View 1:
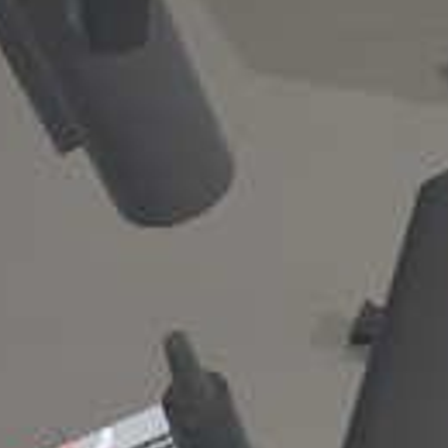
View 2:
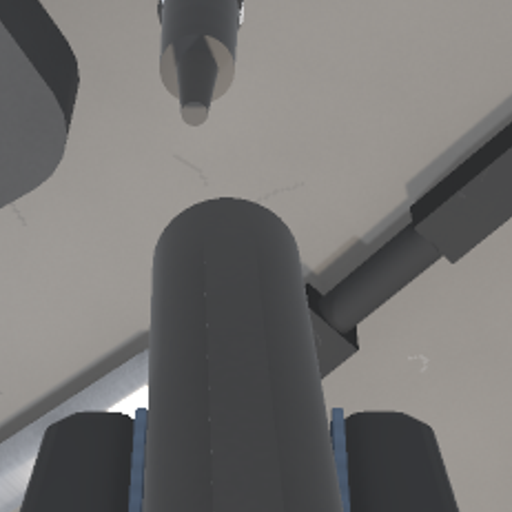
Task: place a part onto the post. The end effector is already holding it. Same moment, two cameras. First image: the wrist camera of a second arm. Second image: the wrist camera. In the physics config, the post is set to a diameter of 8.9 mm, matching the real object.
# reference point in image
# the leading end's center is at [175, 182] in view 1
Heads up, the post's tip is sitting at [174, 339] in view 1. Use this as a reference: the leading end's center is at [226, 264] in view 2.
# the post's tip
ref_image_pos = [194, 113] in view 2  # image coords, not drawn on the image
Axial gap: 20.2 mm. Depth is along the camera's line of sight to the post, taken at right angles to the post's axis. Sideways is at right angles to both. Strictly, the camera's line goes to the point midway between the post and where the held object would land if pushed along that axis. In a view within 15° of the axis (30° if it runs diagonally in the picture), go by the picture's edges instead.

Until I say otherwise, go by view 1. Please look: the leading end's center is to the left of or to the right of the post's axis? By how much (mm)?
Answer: right, 5.4 mm
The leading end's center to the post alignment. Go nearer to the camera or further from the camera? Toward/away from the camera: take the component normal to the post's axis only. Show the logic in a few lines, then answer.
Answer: View 1: leading end at [175, 182], post at [174, 339]
View 2: leading end at [226, 264], post at [194, 113]
Let g be the gap along the axis, d the offset away from view 1's camera, and s the offset to the right in view 1
s ≈ 5.4 mm
In view 1 it looks 15.9 mm out along the axis: 0.65 g + 0.76 d - 0.02 s = 15.9
In view 2 it looks 3.7 mm across the axis (right is positive): 1.0 d + 0.01 s = 3.7
Solving: g = 20.4 mm, d = 3.6 mm
So: nearer
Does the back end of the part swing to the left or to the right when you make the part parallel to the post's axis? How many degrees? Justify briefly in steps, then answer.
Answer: Leading end at [175, 182]
10 mm back along its center line: [144, 117]
If it were straight, that would be at [153, 116]
The difference has a component of 9.9 px to the left
At about 10.05 px/mm, that's 9.9 / 10.05 = 1.0 mm
Its back end leans asin(1.0 / 10) = 6° that way, so its leading end points to the right
So: right, 6°
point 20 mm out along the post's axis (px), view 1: [132, 223]
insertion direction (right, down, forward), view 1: [0.03, 0.74, 0.68]
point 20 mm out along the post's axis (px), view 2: [188, 208]
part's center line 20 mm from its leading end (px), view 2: [233, 371]
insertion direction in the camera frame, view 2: [0.00, -0.54, 0.84]
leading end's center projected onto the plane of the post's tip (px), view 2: [227, 164]
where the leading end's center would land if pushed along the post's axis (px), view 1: [213, 300]
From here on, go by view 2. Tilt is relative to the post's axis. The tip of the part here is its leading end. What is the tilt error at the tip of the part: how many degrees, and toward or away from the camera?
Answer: 6° away from the camera
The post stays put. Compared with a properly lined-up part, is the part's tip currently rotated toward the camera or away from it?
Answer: The tip is rotated 6° away from the camera.
